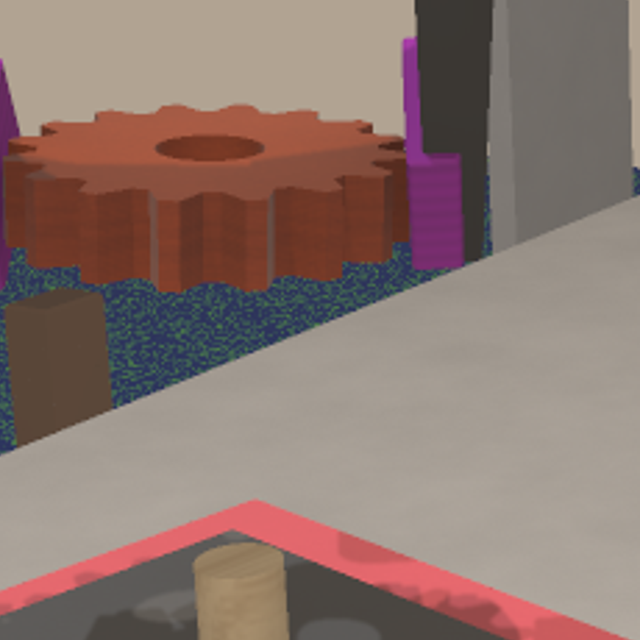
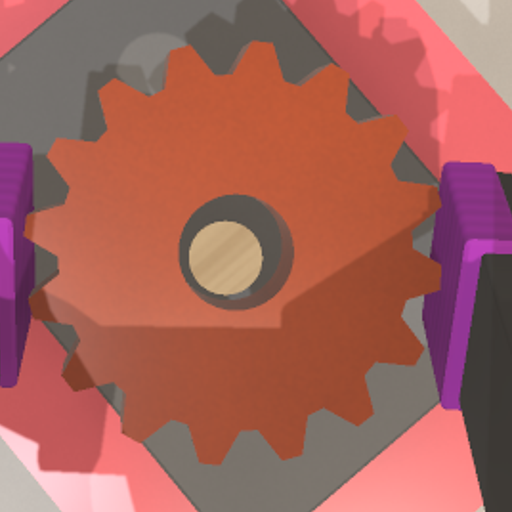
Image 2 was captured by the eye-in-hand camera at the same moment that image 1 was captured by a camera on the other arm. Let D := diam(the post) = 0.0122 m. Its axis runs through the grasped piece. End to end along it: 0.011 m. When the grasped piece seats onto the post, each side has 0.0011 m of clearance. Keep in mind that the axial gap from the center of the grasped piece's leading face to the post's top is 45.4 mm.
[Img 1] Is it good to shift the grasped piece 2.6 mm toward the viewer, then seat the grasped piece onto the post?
No. Swing the grasped piece's back end 3.7 deg to the left and 4.0 deg away from the viewer, pivoting on its leading end. Then make that move, and guide it straight on.
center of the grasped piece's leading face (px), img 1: (210, 230)
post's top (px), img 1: (238, 560)
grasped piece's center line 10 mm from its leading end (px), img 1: (209, 157)
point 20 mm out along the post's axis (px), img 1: (228, 419)
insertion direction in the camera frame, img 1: [0.05, 0.98, 0.19]
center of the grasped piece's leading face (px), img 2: (227, 245)
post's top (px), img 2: (225, 257)
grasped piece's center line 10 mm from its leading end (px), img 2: (235, 251)
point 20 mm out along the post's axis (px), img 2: (228, 260)
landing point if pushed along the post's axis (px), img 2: (220, 242)
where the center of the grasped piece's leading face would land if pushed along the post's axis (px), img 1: (233, 553)
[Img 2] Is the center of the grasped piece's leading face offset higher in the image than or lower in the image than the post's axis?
higher
